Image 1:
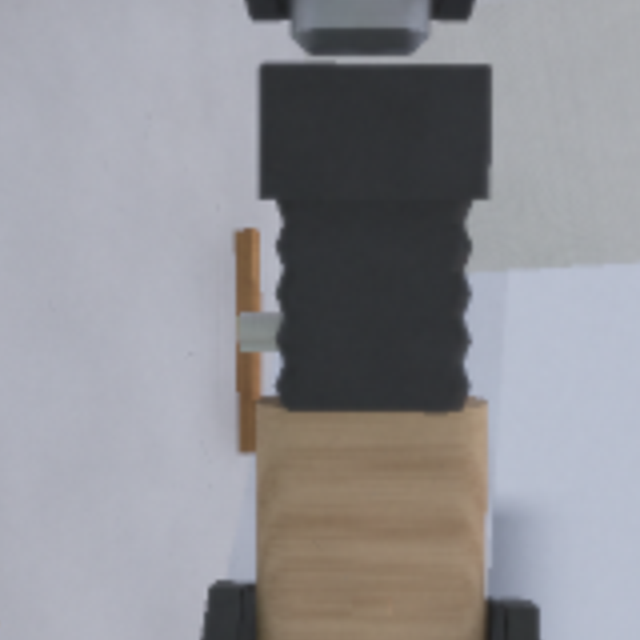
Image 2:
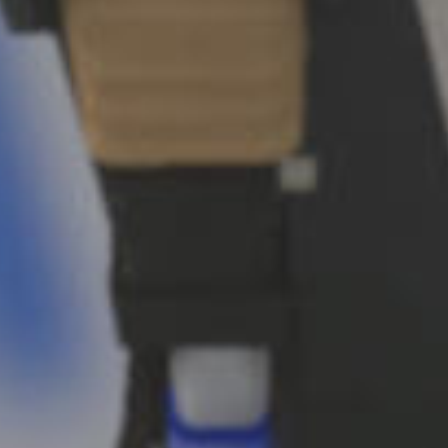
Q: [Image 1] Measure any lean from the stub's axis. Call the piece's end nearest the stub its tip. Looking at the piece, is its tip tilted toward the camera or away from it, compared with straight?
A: toward

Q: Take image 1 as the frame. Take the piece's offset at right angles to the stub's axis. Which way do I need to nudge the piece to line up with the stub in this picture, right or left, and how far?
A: Left, 1.9 mm

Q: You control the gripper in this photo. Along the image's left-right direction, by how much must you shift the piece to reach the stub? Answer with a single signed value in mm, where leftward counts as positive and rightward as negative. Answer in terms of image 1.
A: +1.9 mm

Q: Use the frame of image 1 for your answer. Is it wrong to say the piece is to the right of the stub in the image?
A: No
